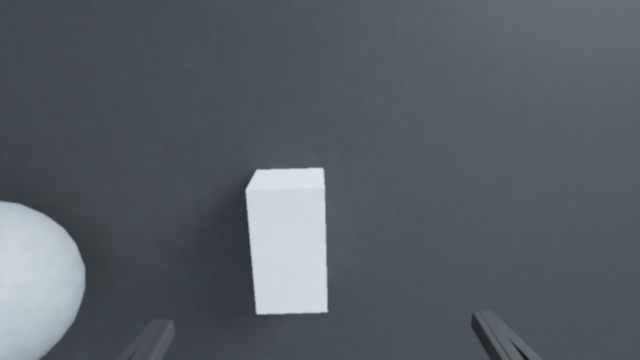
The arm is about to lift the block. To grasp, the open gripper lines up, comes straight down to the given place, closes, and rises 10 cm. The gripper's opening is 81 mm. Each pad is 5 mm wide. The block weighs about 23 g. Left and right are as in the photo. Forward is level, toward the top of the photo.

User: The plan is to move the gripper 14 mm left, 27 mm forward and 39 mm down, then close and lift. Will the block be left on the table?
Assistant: No.
